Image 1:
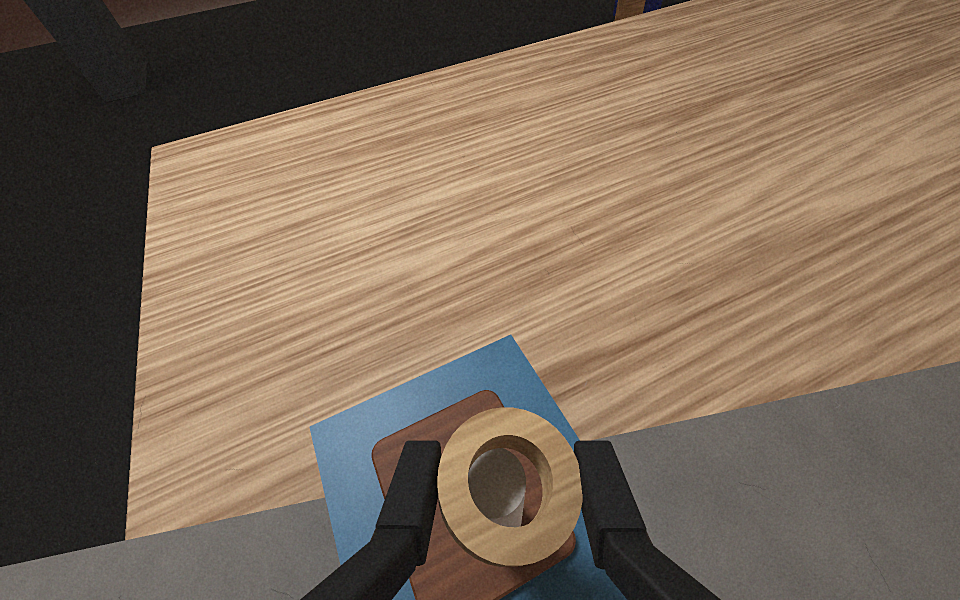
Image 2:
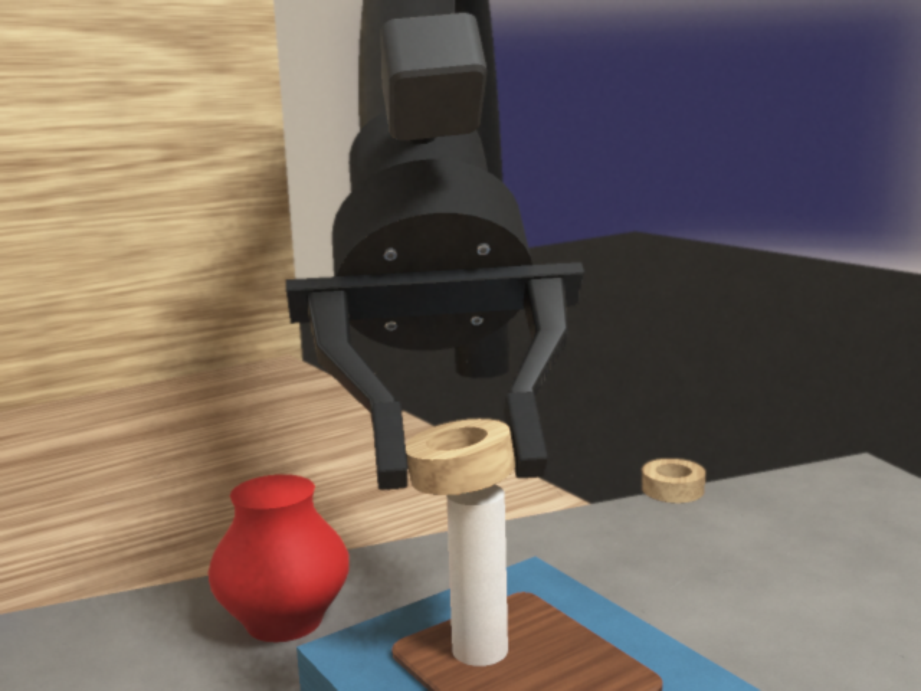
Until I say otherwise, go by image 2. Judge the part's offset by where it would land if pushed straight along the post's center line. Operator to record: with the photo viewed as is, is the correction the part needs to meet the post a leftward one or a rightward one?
Rightward

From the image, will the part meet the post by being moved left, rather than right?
No

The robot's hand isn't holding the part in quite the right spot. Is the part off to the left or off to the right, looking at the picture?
It's off to the left.

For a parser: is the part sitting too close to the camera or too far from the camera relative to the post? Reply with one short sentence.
It is too far from the camera.

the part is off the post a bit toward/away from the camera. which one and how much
away, 3 mm

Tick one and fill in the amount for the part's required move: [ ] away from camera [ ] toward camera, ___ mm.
Toward camera, 3 mm

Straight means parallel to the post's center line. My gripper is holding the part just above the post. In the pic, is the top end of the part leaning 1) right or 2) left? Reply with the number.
2
